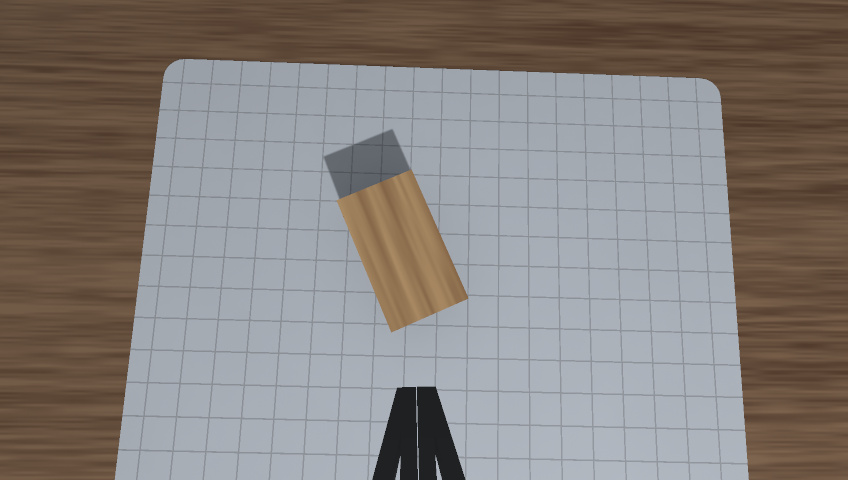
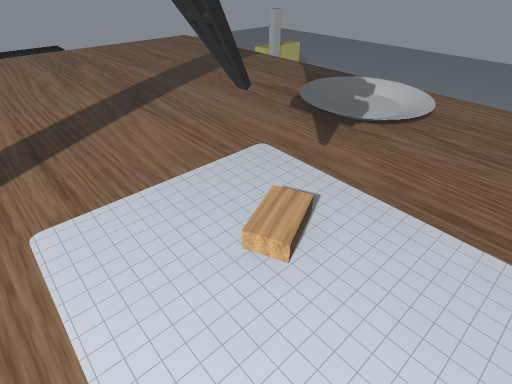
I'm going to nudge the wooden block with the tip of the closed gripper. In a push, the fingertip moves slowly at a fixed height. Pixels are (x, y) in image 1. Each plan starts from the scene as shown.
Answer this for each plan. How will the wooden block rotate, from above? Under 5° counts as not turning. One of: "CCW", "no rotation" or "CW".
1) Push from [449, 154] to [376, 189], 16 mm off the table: CCW
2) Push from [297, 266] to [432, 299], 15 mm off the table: CCW
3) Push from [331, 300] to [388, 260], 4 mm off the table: no rotation
